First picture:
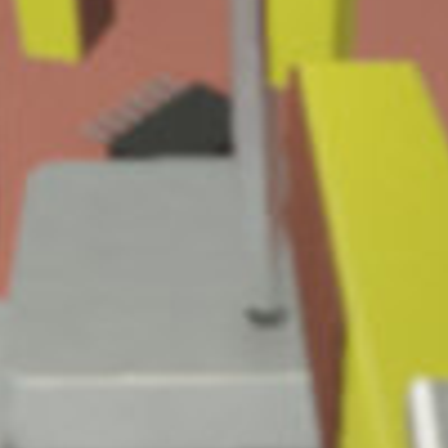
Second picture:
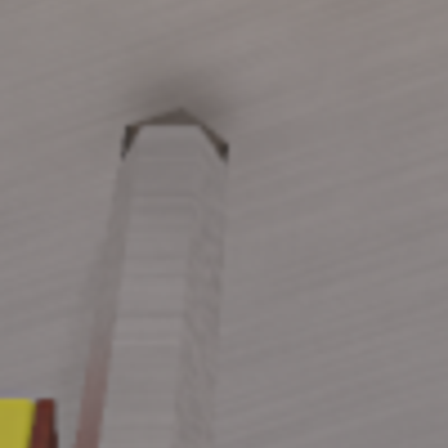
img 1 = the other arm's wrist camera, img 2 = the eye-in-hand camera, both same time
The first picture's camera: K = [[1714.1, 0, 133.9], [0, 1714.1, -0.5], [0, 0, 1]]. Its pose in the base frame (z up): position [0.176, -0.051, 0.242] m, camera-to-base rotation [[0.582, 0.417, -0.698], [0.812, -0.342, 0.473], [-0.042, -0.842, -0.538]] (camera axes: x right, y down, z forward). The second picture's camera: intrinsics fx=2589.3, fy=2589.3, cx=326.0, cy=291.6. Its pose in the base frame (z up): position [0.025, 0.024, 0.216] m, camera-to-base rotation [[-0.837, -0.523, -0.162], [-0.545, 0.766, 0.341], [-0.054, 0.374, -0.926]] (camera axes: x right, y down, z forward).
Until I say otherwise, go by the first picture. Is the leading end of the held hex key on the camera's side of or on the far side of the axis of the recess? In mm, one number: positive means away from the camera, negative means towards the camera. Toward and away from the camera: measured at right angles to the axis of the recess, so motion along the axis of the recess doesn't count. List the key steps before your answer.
The first picture: leading end at (264, 300), recess at (267, 313)
The second picture: leading end at (172, 167), recess at (173, 162)
Let g be the gap along the axis, d the offset away from the first picture's camera, and s the offset to the right in the first picture
s ≈ -0.6 mm
In the first picture it looks 2.2 mm out along the axis: 0.8 g + 0.6 d = 2.2
In the second picture it looks 0.4 mm out along the axis: 0.43 g + 0.8 d + 0.43 s = 0.4
Solving: g = 3.6 mm, d = -1.1 mm
=> -1.1
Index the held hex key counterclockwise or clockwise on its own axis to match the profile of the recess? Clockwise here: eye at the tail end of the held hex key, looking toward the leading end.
Counterclockwise
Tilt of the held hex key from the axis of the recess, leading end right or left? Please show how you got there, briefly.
Leading end at (264, 300)
50 mm back along its center line: (253, 38)
If it were straight, that would be at (262, 38)
The difference has a component of 9.2 px left
At about 6.44 px/mm, that's 9.2 / 6.44 = 1.4 mm
Its tail end leans asin(1.4 / 50) = 2° that way, so its leading end points right
=> Right
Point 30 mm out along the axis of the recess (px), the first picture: (267, 163)
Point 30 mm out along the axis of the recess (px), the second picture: (139, 364)
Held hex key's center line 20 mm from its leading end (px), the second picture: (159, 295)
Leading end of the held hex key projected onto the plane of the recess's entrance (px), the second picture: (176, 146)
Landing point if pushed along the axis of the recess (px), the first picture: (264, 317)
